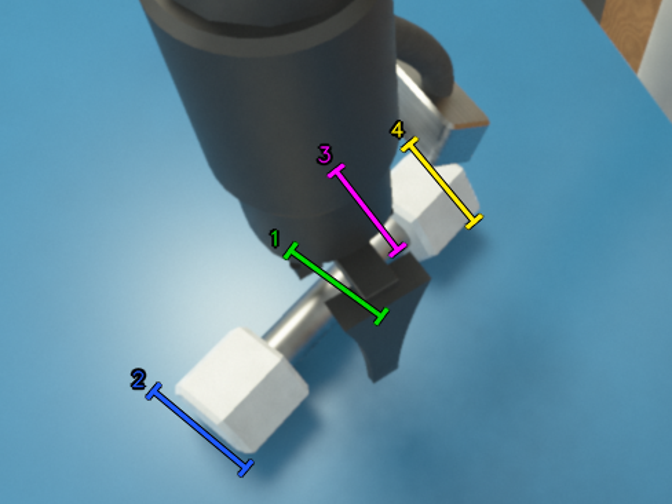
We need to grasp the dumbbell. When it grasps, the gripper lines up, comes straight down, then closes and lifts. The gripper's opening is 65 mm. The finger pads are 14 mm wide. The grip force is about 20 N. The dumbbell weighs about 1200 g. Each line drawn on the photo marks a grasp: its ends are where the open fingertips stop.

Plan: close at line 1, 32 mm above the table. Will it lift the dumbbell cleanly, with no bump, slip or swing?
No.
